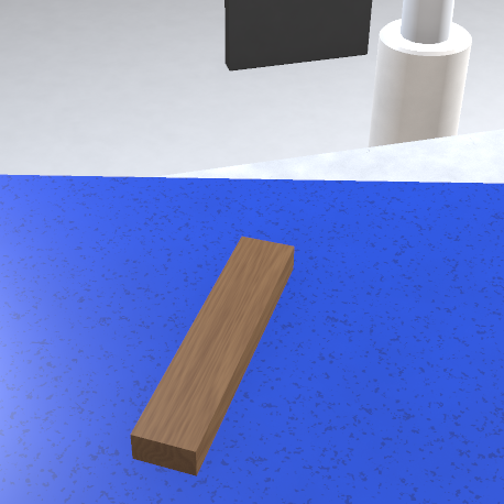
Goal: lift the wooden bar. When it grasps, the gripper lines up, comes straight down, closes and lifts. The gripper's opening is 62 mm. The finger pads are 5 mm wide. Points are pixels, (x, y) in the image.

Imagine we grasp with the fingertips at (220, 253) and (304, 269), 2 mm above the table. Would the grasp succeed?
Yes
